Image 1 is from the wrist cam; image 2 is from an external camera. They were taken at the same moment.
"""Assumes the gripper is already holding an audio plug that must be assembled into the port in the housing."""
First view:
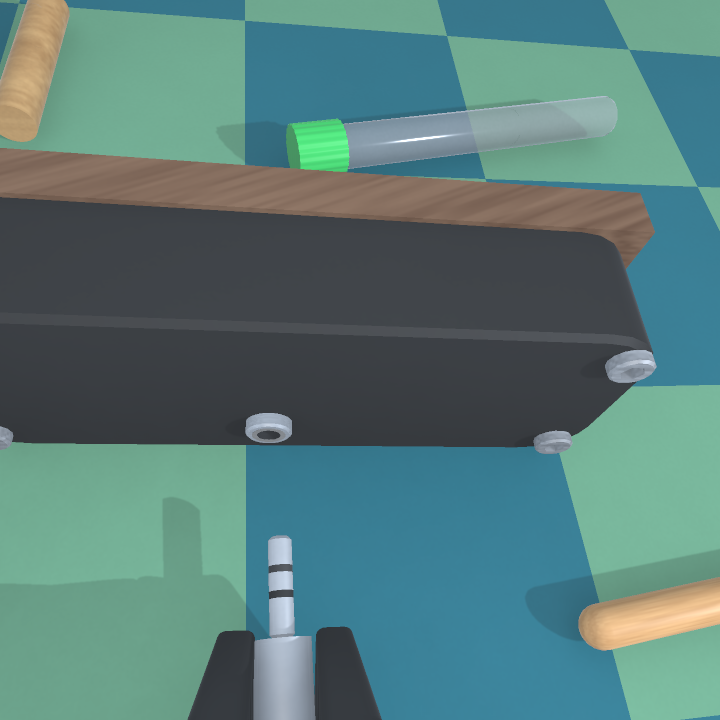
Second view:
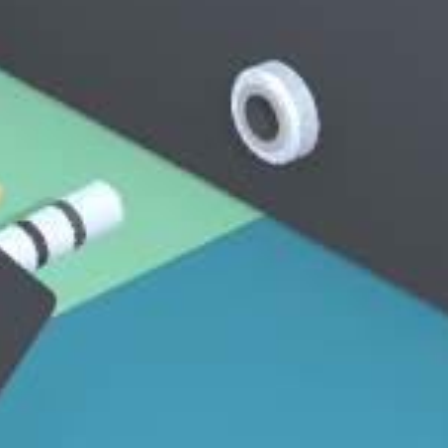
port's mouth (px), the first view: x=268, y=435
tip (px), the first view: x=279, y=537
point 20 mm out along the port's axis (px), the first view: x=265, y=561
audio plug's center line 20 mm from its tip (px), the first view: x=283, y=687
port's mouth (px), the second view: x=261, y=118
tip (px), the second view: x=112, y=200
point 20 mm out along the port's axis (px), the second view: x=54, y=203
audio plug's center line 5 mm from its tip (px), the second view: x=60, y=228
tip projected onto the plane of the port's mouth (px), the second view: x=280, y=130
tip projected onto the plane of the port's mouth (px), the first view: x=281, y=435
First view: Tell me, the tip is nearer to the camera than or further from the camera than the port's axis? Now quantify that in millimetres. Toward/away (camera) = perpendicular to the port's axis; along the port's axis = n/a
further, 0.2 mm
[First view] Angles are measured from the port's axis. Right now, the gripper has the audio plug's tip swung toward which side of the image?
Left
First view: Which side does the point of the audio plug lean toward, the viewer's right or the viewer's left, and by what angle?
The viewer's left, 3°
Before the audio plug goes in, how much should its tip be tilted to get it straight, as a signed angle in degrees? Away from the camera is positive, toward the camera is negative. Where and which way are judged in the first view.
+3°
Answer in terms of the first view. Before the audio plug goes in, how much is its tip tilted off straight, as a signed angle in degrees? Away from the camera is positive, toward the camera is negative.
-3°
